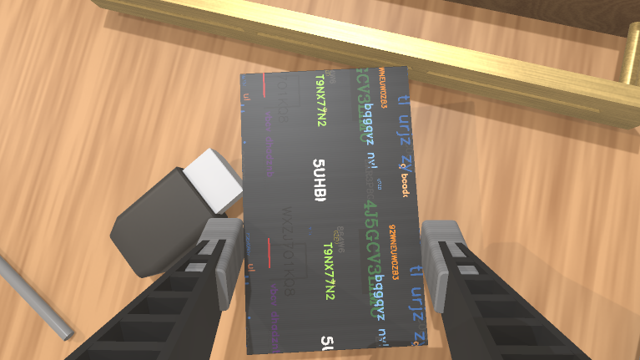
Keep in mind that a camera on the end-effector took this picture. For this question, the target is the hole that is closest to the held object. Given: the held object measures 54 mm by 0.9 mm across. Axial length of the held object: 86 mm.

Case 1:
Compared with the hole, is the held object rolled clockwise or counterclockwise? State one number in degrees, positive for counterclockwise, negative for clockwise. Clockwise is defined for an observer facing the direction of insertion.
-6

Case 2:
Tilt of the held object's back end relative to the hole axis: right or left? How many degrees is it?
Right, 18 degrees

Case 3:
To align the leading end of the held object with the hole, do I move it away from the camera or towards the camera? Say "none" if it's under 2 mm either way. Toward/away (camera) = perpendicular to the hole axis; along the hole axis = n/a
Away

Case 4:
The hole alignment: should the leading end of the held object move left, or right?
Right

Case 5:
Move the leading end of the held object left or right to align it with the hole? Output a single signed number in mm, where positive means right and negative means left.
+0.9

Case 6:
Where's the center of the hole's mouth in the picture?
(332, 50)

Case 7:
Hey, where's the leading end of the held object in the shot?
(323, 70)

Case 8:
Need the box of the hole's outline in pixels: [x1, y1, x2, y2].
[258, 32, 408, 68]

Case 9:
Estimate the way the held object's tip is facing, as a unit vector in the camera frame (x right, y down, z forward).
[-0.05, -0.99, 0.13]

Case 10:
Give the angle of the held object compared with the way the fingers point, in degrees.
59 degrees

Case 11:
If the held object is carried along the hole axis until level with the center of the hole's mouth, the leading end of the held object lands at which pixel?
(331, 42)

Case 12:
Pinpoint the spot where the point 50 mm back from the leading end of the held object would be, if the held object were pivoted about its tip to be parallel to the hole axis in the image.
(280, 221)

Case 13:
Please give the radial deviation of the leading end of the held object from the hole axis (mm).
7.4 mm
